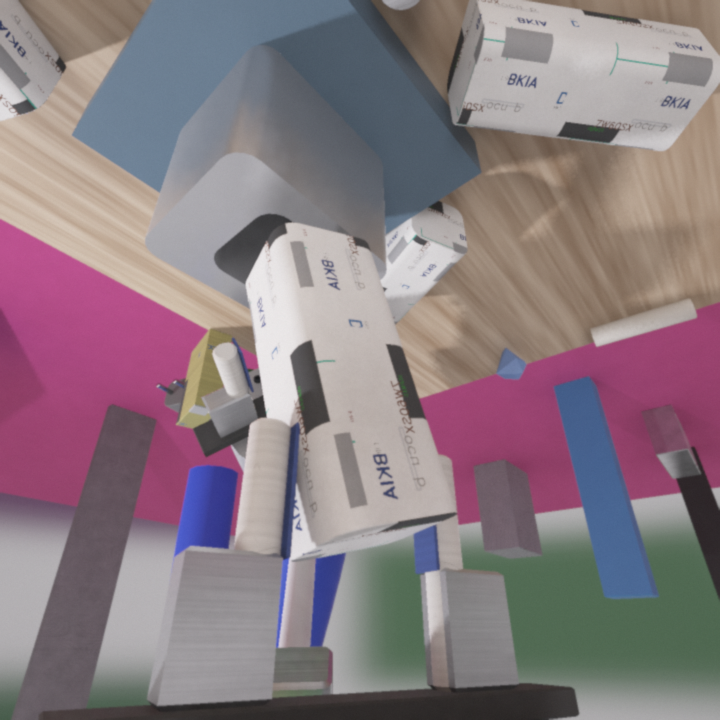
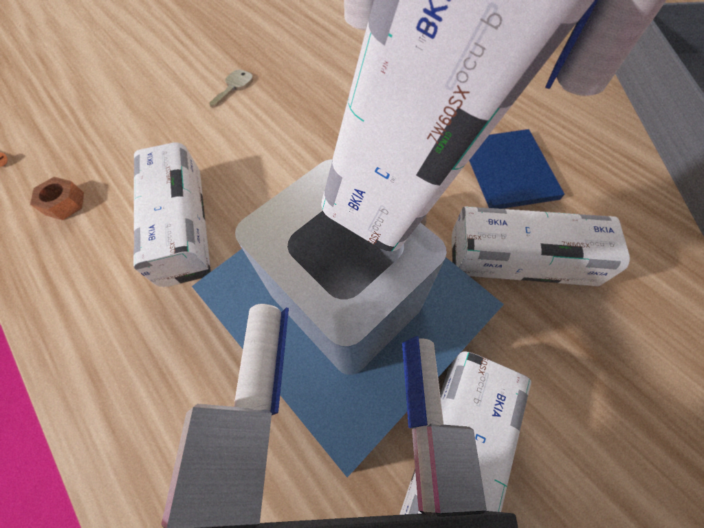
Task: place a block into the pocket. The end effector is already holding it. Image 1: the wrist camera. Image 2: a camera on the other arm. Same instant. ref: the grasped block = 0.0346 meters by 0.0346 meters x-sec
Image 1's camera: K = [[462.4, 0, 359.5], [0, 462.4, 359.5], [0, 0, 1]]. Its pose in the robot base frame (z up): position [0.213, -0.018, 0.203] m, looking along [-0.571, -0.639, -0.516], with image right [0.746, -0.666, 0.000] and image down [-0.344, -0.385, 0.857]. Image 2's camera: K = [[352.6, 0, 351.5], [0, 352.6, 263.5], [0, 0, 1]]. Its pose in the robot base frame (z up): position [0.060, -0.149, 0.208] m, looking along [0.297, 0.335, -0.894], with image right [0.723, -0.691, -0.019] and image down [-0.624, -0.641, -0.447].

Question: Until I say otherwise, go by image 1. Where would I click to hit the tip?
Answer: [307, 267]

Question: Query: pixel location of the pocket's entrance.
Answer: [278, 263]

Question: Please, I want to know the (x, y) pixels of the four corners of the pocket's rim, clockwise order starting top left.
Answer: [204, 260], [270, 205], [351, 266], [284, 308]

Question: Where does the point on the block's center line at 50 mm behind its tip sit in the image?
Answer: [339, 401]

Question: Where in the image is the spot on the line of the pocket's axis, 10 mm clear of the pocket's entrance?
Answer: [276, 284]

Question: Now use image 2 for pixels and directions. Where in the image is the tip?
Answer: [375, 201]

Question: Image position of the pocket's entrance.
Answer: [345, 244]

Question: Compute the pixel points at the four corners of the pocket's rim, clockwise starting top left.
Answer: [279, 244], [347, 191], [412, 245], [343, 308]

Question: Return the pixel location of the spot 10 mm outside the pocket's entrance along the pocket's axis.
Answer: [344, 231]

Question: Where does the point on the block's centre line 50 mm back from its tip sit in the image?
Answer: [429, 95]

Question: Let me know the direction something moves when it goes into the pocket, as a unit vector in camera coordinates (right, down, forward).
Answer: [0.02, 0.45, 0.89]

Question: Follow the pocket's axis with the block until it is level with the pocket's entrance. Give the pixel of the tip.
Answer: [374, 219]

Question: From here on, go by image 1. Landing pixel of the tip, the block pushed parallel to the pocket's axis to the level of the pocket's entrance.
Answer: [309, 240]

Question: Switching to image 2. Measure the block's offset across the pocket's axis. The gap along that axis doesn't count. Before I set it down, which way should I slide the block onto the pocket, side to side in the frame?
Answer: Left

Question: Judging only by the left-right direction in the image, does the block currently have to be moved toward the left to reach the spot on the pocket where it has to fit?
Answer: Yes

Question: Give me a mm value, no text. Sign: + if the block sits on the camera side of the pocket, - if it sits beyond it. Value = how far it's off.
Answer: -12.3

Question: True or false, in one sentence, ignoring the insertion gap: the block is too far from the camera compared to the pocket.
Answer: True, it is too far from the camera.

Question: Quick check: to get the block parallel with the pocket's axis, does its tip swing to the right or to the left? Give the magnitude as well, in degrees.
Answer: right, 14°

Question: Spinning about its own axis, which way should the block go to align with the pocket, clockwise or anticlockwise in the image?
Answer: It should go clockwise.

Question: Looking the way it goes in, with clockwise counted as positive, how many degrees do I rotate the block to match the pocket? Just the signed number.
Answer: +18

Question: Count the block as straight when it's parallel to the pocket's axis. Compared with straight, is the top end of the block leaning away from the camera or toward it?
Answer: Toward

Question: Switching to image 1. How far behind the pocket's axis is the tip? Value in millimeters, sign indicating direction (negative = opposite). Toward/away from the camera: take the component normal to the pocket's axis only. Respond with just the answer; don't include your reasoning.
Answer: -13.9
